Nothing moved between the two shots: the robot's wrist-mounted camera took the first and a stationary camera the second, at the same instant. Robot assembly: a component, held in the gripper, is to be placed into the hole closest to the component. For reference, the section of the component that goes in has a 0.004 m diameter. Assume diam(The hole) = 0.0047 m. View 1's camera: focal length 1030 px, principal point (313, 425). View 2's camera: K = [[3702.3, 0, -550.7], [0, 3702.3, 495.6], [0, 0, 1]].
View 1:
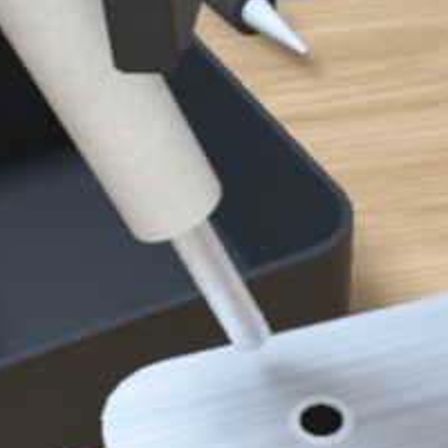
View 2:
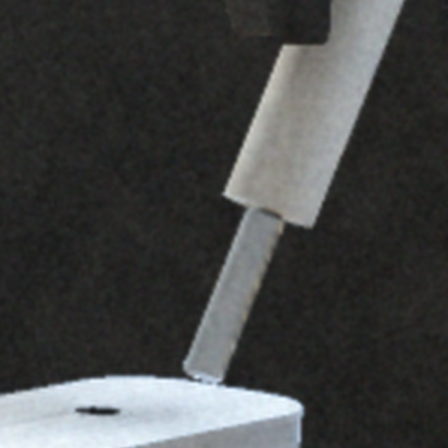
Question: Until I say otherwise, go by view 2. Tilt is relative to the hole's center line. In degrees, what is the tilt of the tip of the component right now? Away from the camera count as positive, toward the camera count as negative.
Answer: -11°
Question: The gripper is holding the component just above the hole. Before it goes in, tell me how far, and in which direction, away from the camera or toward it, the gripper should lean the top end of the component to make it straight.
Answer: 11 degrees, toward the camera
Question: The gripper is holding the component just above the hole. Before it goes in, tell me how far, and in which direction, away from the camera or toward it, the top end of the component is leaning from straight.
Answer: 11 degrees, away from the camera
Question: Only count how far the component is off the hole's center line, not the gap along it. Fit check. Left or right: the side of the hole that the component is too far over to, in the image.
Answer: Right
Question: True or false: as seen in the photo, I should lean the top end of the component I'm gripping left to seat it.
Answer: True
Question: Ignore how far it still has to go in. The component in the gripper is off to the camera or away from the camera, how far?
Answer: To the camera, 2.2 mm.
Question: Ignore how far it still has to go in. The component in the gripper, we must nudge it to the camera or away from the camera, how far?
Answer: Away from the camera, 2.2 mm.
